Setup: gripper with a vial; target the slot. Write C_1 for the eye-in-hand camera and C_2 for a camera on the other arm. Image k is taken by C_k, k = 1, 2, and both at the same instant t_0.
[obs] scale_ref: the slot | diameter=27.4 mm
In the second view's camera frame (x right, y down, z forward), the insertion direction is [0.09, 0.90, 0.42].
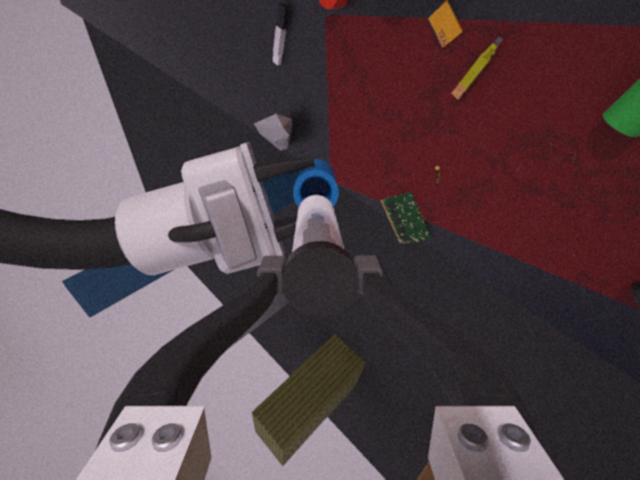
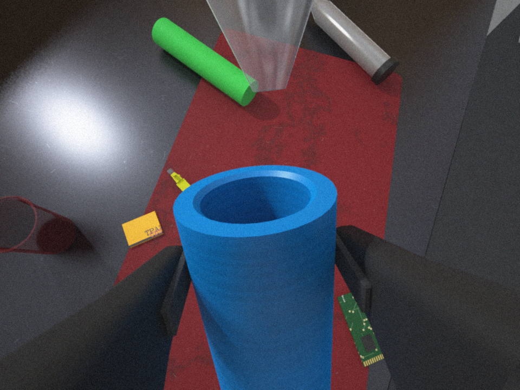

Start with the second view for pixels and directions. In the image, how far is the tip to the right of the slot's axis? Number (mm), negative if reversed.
5
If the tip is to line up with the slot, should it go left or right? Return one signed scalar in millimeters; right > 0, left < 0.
-5
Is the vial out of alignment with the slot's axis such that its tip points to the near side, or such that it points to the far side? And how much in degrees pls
2° to the near side
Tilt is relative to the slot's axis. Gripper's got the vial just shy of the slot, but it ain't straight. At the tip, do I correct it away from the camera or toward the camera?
Away
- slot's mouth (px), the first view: (315, 193)
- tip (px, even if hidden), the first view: (315, 205)
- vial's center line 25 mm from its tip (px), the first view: (316, 213)
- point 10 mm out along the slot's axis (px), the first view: (315, 195)
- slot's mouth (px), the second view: (254, 191)
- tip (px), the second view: (269, 90)
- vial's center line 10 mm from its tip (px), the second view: (264, 33)
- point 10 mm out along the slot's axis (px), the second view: (250, 152)
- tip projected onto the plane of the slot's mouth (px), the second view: (276, 191)
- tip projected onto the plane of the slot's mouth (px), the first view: (316, 199)
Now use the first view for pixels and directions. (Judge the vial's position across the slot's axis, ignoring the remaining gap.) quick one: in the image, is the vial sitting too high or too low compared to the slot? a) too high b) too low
b
